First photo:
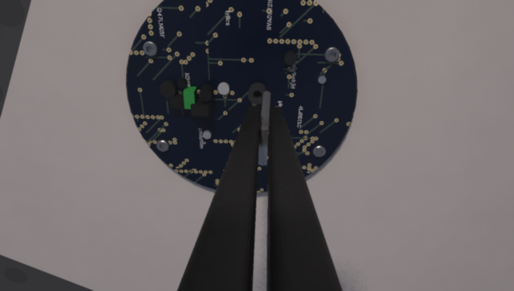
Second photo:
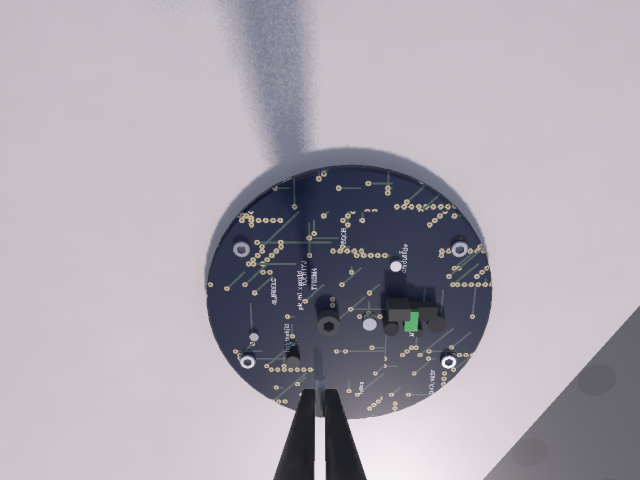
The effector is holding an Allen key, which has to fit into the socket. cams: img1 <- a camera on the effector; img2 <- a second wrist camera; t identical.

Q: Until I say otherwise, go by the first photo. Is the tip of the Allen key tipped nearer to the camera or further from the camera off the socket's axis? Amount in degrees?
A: 1° nearer

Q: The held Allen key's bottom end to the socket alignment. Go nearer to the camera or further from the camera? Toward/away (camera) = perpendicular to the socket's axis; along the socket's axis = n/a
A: Further

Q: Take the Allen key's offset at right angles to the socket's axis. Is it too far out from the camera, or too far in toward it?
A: Too far in toward the camera, 4.1 mm.

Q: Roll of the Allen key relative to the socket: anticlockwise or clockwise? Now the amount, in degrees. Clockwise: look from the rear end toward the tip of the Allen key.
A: Unclear from this view: somewhere between 21° clockwise and 9° anticlockwise. A closer look or another angle would help.
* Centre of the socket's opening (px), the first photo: (257, 95)
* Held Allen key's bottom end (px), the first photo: (266, 94)
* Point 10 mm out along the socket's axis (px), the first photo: (256, 104)
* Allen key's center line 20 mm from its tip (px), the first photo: (265, 115)
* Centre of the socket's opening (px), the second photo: (328, 326)
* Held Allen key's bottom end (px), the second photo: (317, 350)
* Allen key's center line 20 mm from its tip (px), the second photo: (319, 384)
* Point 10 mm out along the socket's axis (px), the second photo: (329, 341)
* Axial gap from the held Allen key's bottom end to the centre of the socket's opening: 0.0090 m
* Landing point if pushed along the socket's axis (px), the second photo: (317, 336)
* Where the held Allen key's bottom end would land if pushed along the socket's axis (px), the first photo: (267, 86)
